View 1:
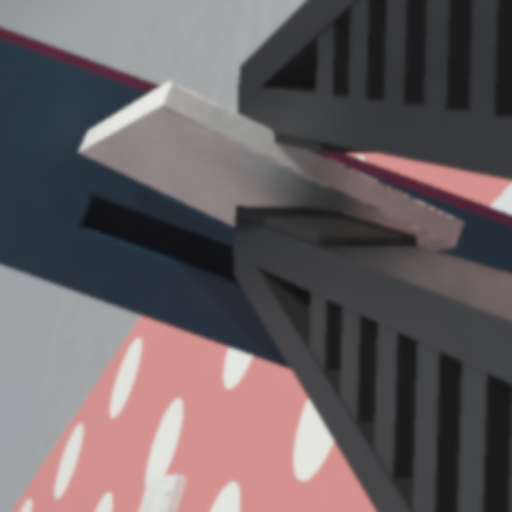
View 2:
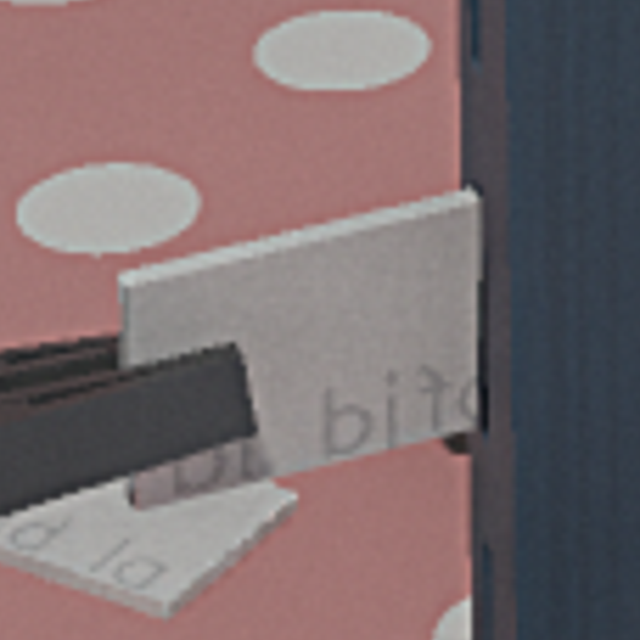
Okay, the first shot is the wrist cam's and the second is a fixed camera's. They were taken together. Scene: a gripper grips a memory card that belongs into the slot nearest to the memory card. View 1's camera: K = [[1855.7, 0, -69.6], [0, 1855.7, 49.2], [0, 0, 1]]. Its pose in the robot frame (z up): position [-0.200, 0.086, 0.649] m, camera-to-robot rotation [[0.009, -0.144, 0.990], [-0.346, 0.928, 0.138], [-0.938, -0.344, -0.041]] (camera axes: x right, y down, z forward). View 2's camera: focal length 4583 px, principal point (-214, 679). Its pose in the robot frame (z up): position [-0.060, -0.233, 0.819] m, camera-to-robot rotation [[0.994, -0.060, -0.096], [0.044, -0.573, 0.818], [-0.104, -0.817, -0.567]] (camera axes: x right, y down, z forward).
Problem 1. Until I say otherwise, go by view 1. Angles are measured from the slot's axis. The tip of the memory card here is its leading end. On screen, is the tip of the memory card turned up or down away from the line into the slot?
down
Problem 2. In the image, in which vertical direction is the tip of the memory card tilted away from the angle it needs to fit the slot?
Down
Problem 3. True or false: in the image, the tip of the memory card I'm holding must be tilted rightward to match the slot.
True
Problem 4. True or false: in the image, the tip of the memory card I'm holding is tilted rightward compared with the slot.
False
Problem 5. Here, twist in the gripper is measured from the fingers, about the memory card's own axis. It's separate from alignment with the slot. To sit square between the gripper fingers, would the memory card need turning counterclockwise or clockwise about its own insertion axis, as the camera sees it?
Counterclockwise
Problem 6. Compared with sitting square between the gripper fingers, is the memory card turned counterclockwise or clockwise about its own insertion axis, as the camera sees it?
Clockwise
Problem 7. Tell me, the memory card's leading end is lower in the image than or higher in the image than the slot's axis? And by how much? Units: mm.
Higher, 5 mm
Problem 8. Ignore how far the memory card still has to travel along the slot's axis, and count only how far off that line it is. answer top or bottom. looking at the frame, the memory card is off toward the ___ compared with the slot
top
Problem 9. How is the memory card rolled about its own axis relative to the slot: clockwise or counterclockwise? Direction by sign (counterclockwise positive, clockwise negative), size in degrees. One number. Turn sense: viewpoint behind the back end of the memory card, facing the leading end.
-5
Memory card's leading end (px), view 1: (203, 199)
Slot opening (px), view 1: (216, 257)
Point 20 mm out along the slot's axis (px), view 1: (264, 289)
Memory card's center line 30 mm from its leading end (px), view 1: (304, 167)
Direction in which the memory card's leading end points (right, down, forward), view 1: [-0.10, 0.16, 0.98]
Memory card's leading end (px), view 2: (475, 309)
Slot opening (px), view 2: (481, 314)
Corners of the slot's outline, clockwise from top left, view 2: (474, 181), (482, 197), (487, 442), (480, 425)
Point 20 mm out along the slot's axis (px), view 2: (255, 345)
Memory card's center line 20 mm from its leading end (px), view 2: (258, 363)
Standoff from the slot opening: 1 mm
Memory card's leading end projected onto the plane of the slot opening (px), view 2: (492, 307)
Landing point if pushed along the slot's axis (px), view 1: (200, 197)
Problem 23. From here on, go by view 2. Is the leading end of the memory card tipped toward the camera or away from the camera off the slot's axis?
Away
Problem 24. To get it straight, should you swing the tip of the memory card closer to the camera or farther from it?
closer
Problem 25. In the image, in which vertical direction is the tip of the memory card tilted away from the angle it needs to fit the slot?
Up
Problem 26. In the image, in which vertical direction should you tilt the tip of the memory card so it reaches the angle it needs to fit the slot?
Down
